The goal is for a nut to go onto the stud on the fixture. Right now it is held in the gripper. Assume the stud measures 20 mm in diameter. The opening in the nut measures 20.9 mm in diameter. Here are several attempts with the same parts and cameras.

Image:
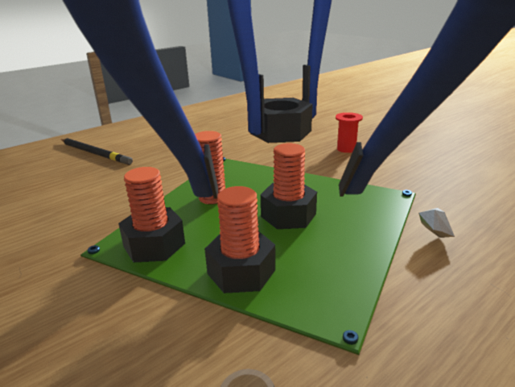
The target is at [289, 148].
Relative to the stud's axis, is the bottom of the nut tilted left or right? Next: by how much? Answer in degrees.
0.0 degrees

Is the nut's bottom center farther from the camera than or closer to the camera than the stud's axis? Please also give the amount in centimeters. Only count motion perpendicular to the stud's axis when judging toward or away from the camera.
Farther, 0.11 cm

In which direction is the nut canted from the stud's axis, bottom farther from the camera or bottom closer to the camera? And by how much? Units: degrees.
0.0 degrees

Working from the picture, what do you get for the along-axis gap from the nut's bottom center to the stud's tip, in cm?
0.95 cm

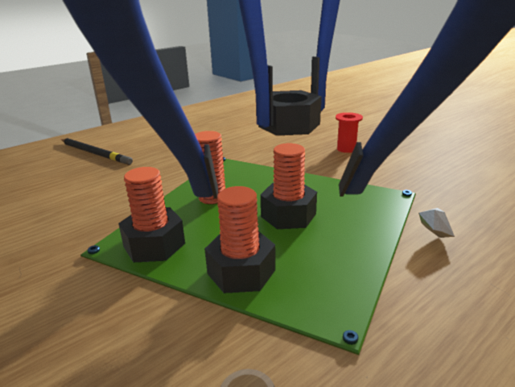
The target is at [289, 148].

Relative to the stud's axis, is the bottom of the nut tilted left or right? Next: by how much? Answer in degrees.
0.0 degrees

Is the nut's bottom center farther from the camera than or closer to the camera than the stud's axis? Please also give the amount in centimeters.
0.00 cm

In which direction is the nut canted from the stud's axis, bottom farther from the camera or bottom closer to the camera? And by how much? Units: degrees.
0.0 degrees

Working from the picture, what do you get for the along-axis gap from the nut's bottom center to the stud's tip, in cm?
1.43 cm

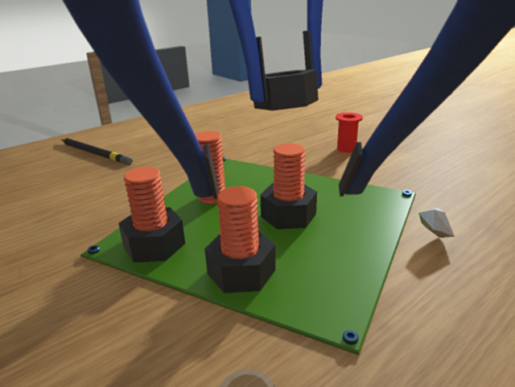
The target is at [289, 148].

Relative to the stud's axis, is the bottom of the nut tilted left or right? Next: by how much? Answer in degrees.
Right, 5.7 degrees

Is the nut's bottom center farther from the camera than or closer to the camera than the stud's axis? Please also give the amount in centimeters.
Closer, 0.34 cm

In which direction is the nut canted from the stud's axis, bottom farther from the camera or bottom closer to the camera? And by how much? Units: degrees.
Closer, 7.2 degrees

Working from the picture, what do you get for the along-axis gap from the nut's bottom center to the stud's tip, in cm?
2.82 cm

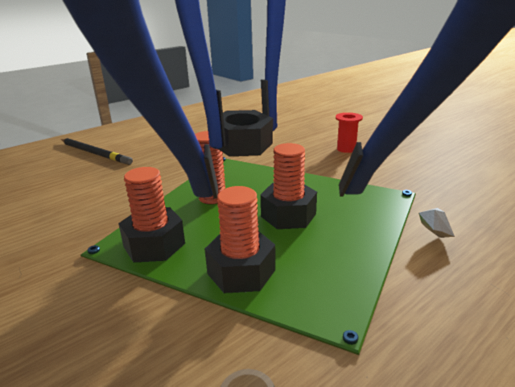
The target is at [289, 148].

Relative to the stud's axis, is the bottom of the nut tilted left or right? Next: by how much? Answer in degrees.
Left, 1.9 degrees

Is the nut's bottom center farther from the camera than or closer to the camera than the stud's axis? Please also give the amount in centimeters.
Farther, 0.41 cm

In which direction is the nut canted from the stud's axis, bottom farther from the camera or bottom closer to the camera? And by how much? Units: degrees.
Farther, 2.4 degrees

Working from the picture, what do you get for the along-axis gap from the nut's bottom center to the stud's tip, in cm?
0.11 cm

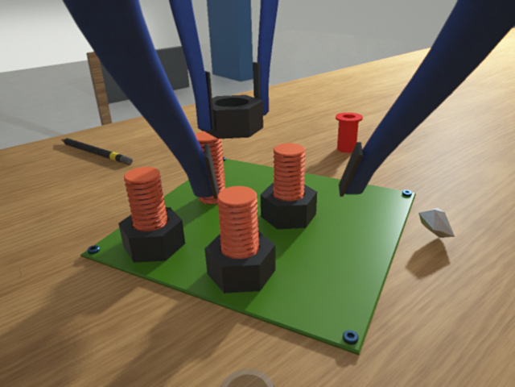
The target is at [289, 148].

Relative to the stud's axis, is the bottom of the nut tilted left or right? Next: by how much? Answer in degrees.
0.0 degrees

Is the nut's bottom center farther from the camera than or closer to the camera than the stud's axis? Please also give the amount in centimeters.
Farther, 0.63 cm

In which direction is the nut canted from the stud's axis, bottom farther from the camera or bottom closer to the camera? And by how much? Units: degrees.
Closer, 0.6 degrees

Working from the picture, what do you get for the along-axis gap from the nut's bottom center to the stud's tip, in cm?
1.08 cm

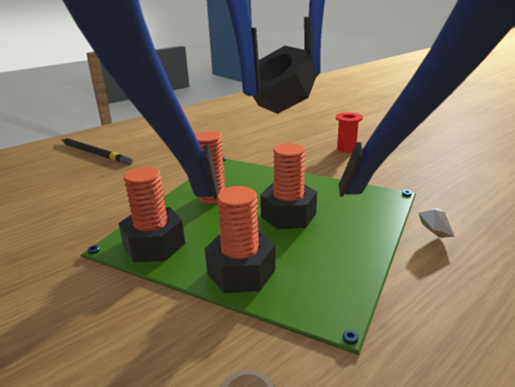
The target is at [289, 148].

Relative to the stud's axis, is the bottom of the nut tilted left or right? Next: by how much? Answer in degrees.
Right, 24.7 degrees

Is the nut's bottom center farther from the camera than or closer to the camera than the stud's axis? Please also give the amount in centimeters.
Closer, 0.27 cm

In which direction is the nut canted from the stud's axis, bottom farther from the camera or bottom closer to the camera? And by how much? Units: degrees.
Farther, 21.4 degrees

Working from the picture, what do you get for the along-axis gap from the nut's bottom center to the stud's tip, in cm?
3.57 cm

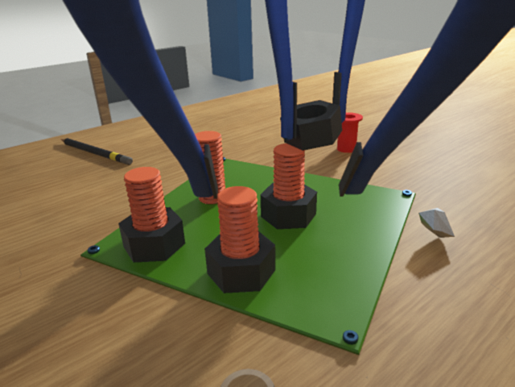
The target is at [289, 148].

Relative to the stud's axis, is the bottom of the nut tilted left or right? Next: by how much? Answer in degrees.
Right, 8.9 degrees

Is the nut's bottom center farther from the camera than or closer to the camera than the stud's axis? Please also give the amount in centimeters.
Farther, 1.19 cm

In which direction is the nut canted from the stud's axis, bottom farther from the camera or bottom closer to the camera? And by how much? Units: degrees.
Farther, 5.1 degrees

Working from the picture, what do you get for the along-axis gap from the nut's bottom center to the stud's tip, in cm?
0.32 cm

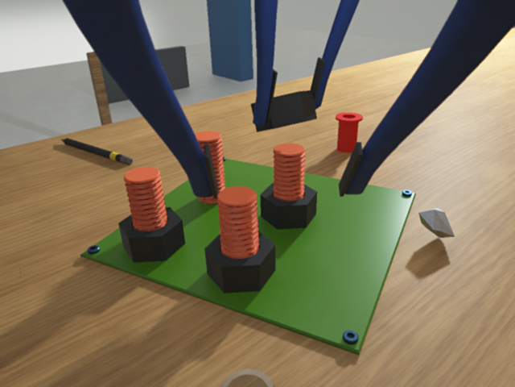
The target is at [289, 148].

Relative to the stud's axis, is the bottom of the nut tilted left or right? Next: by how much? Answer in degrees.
Right, 12.2 degrees

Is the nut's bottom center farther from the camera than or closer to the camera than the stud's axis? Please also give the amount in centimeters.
Farther, 0.15 cm

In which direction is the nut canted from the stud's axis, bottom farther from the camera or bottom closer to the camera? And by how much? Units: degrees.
Closer, 18.1 degrees

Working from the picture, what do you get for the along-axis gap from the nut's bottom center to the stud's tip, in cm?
1.41 cm
